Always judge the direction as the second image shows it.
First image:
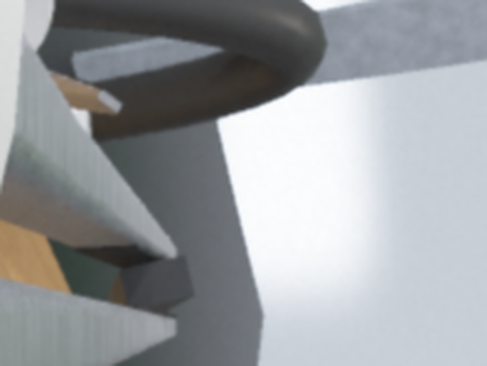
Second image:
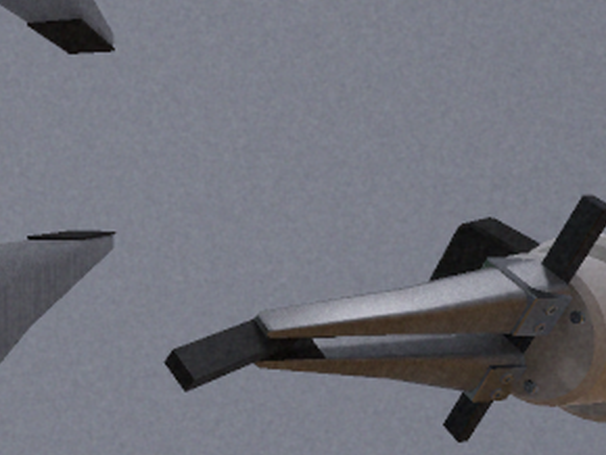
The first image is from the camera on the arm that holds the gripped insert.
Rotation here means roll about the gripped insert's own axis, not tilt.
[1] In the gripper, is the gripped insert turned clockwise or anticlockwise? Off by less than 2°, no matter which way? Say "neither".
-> clockwise

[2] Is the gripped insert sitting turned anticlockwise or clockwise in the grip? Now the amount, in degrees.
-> 13° clockwise
